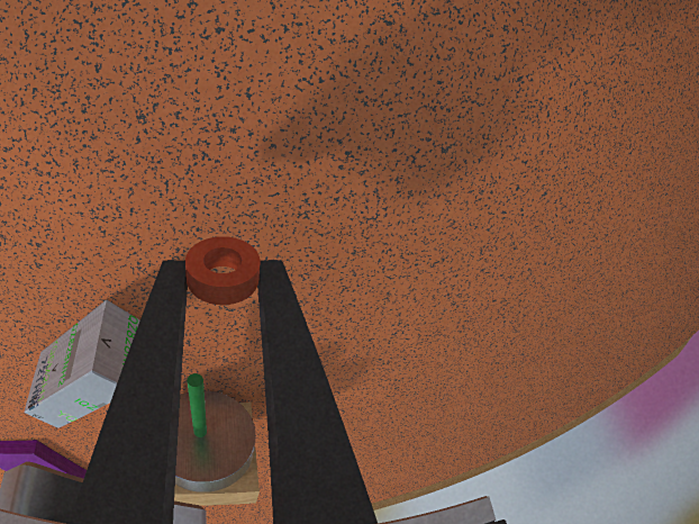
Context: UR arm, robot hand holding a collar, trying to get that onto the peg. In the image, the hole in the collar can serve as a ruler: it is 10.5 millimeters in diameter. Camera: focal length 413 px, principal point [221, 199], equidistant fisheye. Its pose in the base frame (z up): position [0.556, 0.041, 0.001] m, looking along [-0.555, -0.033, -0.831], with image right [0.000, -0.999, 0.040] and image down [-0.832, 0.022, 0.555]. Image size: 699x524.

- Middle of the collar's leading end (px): [222, 279]
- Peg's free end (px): [195, 380]
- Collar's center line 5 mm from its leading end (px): [222, 266]
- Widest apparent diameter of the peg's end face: 16 px
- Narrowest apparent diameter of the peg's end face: 13 px
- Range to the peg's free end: 17.3 cm
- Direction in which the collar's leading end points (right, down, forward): [0.00, 0.83, 0.56]
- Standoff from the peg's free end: 65.0 mm
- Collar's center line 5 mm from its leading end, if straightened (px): [222, 266]
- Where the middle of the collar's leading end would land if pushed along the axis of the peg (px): [222, 393]
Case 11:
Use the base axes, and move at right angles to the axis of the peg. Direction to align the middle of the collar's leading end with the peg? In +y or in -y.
+y
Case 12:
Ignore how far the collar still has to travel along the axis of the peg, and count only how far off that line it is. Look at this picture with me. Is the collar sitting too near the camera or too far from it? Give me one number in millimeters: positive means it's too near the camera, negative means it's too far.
+6.8 mm
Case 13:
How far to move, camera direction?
6.8 mm away from the camera.
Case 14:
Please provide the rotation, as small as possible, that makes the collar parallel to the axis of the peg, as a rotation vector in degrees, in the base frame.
[0, 0, 0]
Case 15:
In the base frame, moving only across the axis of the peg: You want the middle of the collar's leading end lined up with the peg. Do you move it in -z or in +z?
-z
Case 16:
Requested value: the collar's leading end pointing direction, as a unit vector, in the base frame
[-1.00, 0.00, 0.00]
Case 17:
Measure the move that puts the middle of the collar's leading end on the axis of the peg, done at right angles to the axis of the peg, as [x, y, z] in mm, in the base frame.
[0.0, 10.7, -6.6]
